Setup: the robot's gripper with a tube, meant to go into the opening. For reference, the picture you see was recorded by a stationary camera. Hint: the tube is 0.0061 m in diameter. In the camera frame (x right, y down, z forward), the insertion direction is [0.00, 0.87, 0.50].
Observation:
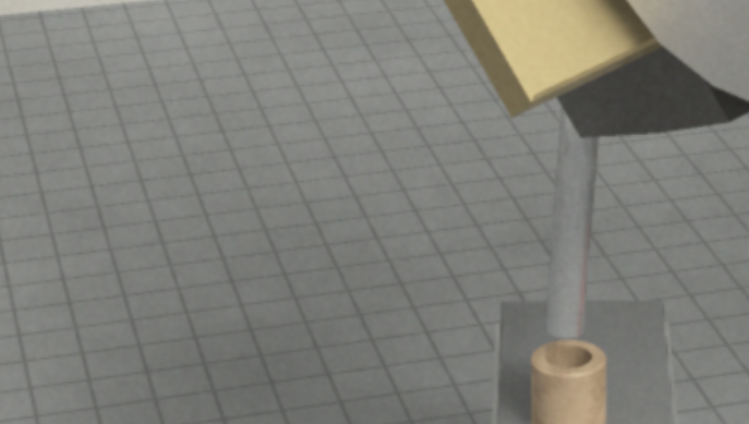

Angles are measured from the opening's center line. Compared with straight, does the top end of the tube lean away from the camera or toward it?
away
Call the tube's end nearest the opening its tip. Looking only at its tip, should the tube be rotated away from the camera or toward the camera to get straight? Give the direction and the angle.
Away from the camera, 5.0°
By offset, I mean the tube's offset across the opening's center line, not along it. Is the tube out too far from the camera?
No
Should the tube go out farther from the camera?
Yes
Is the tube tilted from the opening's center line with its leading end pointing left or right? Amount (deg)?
4.1 degrees left
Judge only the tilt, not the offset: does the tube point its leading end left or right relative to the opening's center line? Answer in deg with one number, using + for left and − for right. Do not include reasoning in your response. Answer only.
4.1
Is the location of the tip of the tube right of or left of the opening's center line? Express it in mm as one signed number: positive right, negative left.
-0.7
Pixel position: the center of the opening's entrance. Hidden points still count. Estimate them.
(568, 356)
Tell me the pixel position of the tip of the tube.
(563, 330)
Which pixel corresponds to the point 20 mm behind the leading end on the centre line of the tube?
(573, 209)
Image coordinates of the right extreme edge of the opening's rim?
(592, 356)
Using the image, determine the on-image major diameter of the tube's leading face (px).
39
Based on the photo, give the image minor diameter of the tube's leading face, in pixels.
15
